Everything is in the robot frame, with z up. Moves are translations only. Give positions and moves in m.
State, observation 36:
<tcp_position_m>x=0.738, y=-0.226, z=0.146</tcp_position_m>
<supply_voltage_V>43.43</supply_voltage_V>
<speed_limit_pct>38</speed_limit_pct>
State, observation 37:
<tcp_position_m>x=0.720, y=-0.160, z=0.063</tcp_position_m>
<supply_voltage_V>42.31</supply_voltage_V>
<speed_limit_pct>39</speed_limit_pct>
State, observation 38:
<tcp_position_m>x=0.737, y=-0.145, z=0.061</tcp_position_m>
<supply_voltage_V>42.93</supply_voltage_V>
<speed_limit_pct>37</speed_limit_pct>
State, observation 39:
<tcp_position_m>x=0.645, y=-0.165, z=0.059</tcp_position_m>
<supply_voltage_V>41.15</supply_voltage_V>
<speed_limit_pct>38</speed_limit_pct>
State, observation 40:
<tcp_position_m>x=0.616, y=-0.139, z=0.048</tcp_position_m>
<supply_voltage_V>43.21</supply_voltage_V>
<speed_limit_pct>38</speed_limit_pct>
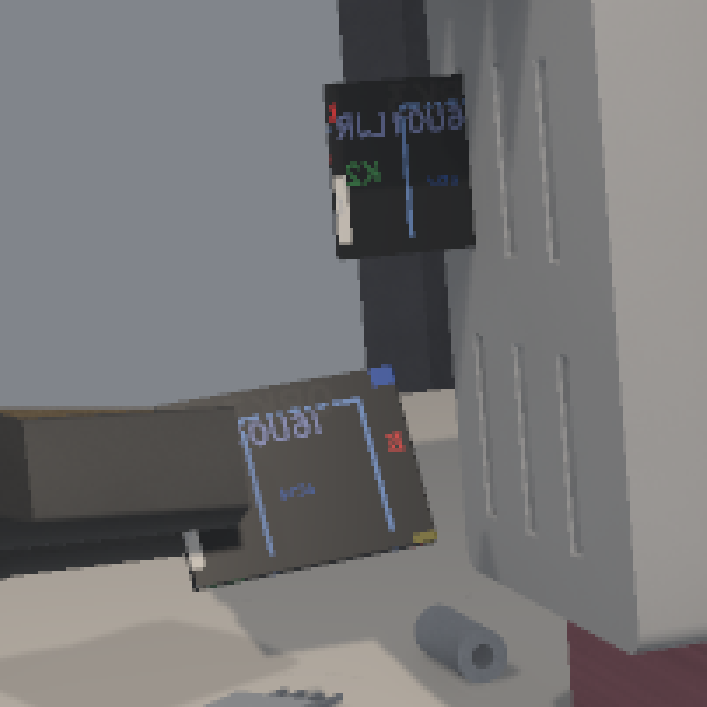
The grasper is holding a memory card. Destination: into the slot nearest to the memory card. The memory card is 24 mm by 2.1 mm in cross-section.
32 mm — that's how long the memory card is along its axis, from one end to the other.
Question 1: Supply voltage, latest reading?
43.21 V
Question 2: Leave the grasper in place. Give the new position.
x=0.616, y=-0.139, z=0.048
